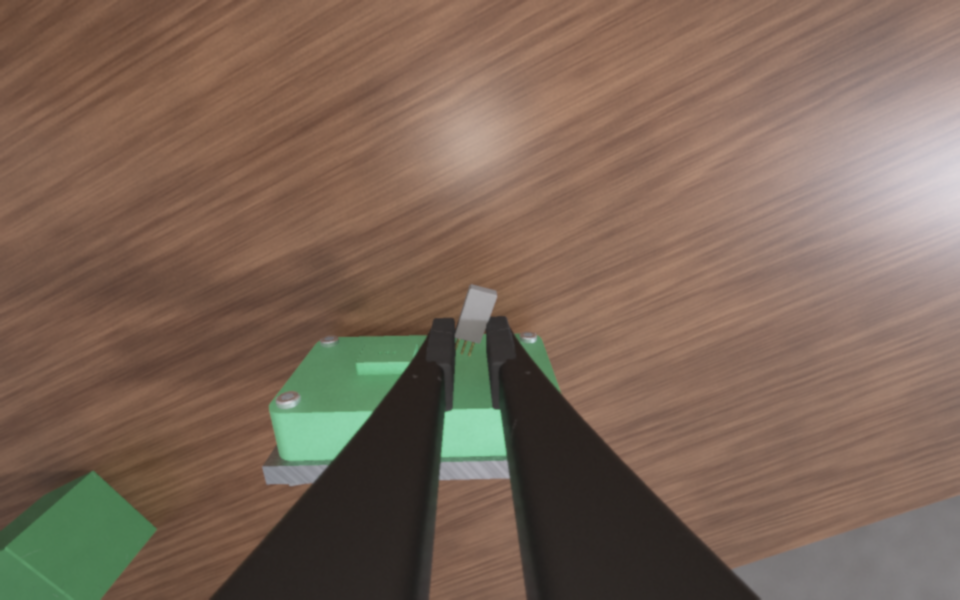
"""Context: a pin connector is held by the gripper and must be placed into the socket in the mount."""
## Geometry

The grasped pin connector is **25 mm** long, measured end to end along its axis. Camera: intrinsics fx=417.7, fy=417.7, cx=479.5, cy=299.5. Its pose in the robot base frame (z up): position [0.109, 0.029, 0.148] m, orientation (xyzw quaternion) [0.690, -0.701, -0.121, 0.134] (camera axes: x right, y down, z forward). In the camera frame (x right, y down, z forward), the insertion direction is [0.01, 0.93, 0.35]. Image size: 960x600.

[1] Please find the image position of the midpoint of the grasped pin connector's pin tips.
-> (461, 353)

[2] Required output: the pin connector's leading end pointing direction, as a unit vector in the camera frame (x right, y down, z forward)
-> [-0.29, 0.83, 0.47]

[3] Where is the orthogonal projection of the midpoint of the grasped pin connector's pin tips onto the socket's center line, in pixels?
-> (386, 346)

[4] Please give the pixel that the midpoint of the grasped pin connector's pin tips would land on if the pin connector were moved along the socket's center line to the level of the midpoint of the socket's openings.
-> (461, 360)

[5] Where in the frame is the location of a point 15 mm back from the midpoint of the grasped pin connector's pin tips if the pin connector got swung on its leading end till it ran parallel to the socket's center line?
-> (460, 312)

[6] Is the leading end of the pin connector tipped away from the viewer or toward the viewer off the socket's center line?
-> Away

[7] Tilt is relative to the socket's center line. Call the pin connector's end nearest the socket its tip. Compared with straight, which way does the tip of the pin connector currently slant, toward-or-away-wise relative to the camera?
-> Away from the camera

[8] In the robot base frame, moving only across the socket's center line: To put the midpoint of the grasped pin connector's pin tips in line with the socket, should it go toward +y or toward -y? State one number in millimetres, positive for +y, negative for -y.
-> 26.2

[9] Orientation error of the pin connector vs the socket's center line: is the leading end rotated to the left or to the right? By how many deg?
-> Left, 16 degrees

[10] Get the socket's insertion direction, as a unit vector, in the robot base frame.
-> [-1.00, 0.00, 0.00]

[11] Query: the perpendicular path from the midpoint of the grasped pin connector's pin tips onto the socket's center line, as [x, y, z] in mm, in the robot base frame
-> [0.0, 26.2, -6.7]

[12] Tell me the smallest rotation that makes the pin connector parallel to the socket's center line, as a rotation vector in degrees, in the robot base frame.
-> [0, 9, 17]

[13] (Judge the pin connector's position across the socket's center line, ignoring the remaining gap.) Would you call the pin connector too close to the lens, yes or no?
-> Yes

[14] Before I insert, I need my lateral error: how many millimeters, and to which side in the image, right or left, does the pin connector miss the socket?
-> 25.0 mm, right

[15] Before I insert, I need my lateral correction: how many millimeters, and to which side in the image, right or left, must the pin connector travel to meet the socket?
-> 25.0 mm, left

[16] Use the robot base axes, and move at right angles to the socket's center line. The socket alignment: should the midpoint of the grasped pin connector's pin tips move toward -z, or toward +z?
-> -z
